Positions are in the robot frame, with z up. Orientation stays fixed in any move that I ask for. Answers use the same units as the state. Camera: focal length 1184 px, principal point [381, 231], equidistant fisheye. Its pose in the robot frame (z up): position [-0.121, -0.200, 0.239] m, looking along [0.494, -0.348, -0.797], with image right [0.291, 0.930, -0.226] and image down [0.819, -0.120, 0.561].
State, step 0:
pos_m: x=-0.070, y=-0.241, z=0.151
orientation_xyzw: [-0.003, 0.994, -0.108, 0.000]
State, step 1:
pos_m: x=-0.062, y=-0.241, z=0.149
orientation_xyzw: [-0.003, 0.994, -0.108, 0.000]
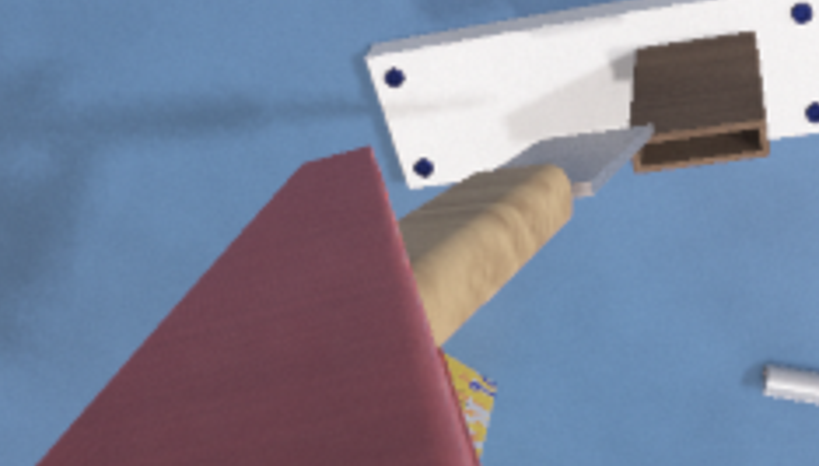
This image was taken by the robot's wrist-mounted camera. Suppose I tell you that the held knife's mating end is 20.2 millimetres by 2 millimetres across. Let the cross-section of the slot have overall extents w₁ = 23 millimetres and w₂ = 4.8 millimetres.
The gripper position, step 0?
x=-0.070, y=-0.241, z=0.151
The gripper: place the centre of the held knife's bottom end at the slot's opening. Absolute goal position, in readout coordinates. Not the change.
x=-0.053, y=-0.225, z=0.143
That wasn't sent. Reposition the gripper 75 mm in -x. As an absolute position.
x=-0.137, y=-0.241, z=0.149
